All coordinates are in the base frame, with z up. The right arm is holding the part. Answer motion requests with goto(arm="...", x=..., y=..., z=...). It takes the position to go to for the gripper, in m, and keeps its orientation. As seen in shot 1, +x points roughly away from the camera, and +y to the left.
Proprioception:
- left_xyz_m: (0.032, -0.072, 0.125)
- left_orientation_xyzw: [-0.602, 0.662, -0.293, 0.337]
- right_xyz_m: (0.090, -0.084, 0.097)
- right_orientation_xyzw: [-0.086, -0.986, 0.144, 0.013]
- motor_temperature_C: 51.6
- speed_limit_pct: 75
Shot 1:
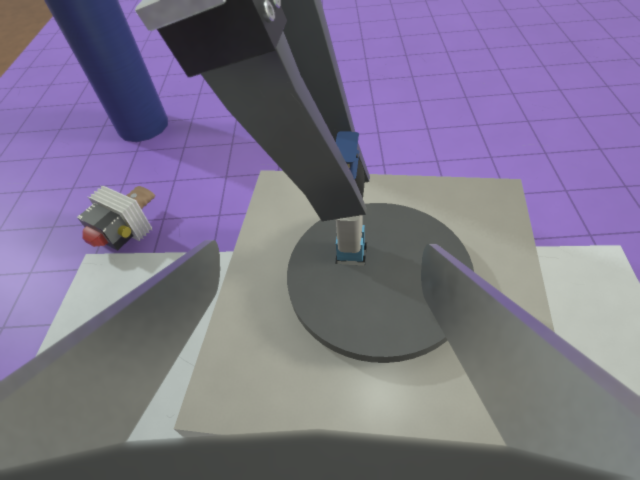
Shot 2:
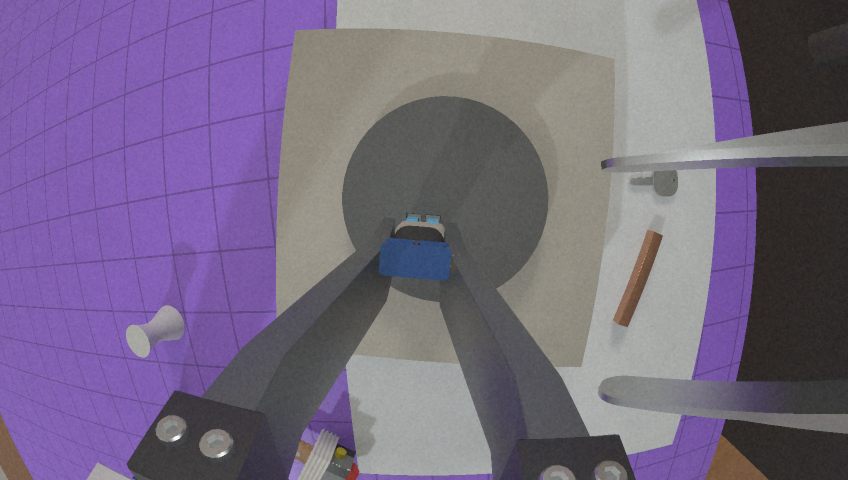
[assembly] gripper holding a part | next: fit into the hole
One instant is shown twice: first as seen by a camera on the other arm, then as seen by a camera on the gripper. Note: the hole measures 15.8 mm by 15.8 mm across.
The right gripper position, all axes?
(0.090, -0.084, 0.097)

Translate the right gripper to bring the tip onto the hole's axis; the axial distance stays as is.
goto(arm="right", x=0.090, y=-0.084, z=0.097)
